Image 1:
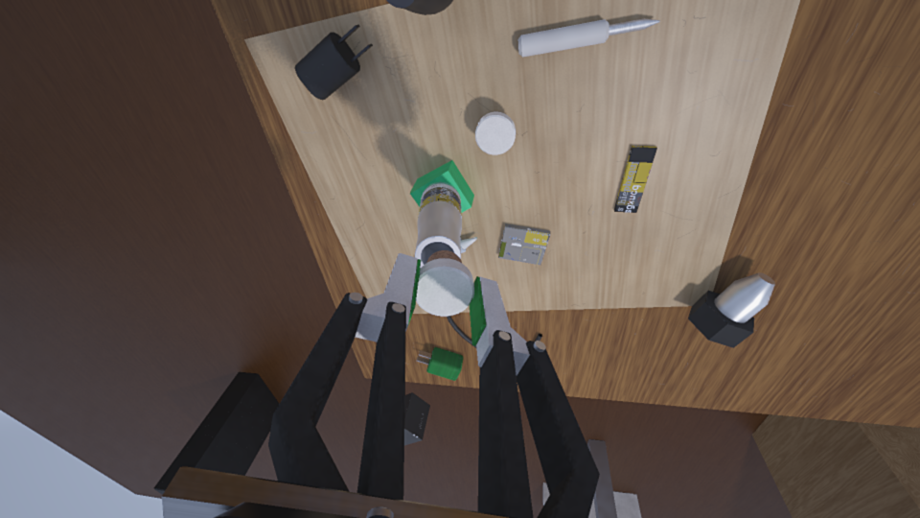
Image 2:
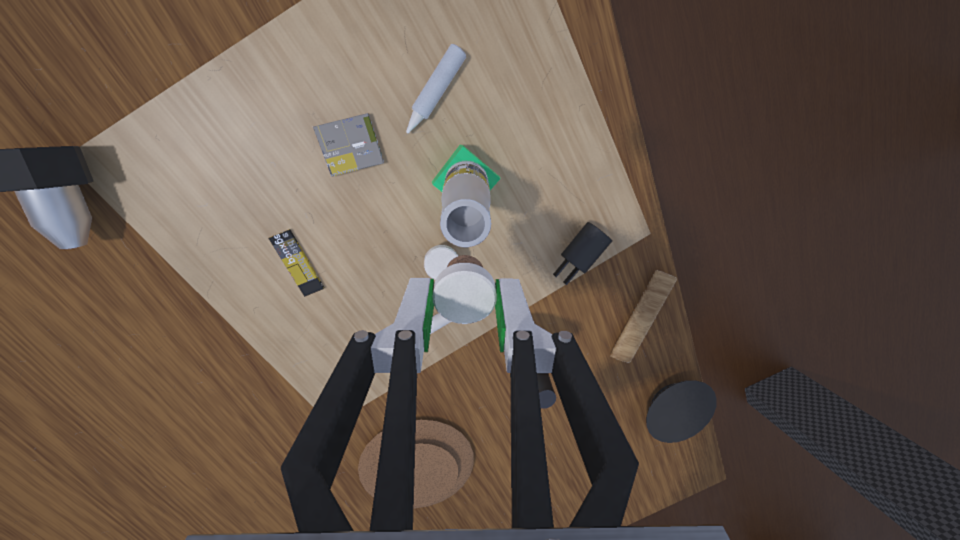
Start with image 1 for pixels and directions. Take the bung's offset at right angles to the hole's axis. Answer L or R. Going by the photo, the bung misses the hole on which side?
R

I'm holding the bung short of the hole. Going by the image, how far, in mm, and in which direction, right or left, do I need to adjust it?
3.8 mm, left

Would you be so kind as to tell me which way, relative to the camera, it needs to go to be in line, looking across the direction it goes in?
Away from the camera

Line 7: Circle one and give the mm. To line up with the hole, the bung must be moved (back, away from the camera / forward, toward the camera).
Back, away from the camera, 12.6 mm
